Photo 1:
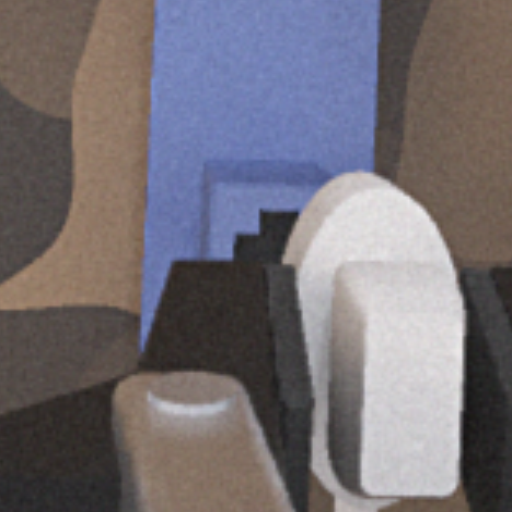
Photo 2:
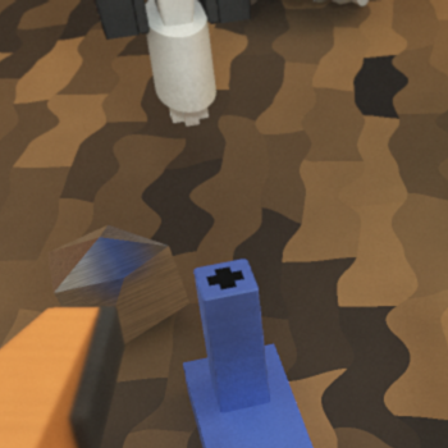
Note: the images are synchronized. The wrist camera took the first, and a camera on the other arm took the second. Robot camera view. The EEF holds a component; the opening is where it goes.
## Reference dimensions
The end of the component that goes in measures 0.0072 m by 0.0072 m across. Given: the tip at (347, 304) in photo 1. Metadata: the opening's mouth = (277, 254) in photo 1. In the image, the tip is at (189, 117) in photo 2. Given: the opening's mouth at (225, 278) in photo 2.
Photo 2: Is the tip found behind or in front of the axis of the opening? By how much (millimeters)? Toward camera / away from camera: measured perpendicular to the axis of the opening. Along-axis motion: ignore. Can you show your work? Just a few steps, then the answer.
Tip at (189, 117), opening at (225, 278)
Gap along the axis ≈ 41.2 mm
Pushed straight in, it lands at (213, 282)
Its miss has a component of 3.1 px toward the viewer
Scale that way ≈ 2.62 px/mm
Offset = 3.1 / 2.62 = 1.2 mm
Answer: in front, 1.2 mm

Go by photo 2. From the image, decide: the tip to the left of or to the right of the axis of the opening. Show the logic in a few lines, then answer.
Tip at (189, 117), opening at (225, 278)
Gap along the axis ≈ 41.2 mm
Pushed straight in, it lands at (213, 282)
Its miss has a component of 12.1 px to the left
Scale that way ≈ 4.42 px/mm
Offset = 12.1 / 4.42 = 2.7 mm
Answer: left

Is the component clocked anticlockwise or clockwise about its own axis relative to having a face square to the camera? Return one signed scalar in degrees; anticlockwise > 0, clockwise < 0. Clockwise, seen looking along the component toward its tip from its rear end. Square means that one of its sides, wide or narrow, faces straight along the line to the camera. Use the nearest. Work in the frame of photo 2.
+6
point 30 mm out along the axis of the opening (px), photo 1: (298, 296)
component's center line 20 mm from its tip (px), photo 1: (373, 345)
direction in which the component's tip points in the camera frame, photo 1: [-0.12, 0.06, 0.99]
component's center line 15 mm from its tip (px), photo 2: (179, 45)
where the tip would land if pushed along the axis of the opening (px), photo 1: (309, 246)
